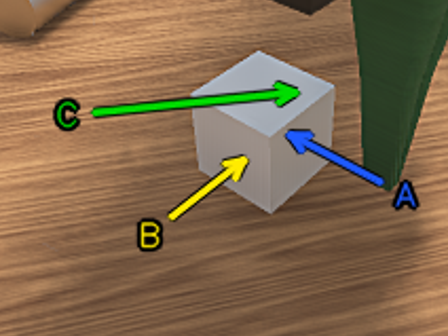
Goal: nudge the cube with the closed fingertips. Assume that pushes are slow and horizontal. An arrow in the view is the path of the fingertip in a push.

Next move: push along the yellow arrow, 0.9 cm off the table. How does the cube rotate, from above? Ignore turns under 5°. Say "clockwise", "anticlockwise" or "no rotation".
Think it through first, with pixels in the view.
The push goes from (171, 216) to (243, 160).
In the view, it goes mostly right.
The center of mass is at (264, 129). Projected to the push's height, it's at (264, 142).
The push's line passes through the center of mass.
Pushing right, through the center of mass, slides it with almost no turn.
Answer: no rotation
